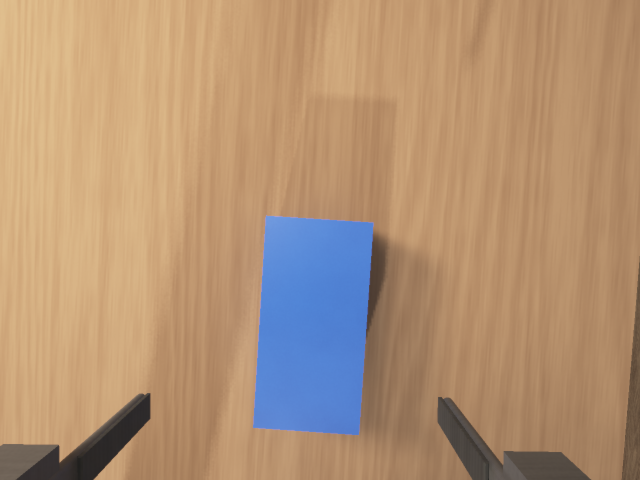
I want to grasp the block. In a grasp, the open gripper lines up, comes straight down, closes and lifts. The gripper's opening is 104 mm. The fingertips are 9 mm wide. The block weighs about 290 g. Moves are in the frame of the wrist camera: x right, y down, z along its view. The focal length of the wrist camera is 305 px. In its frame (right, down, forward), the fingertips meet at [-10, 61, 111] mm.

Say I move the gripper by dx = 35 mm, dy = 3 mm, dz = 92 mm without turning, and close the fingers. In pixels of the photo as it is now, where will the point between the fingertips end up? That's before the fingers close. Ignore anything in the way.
[358, 336]

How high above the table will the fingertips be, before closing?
10 mm

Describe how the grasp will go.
A finger hits the block on the way in.
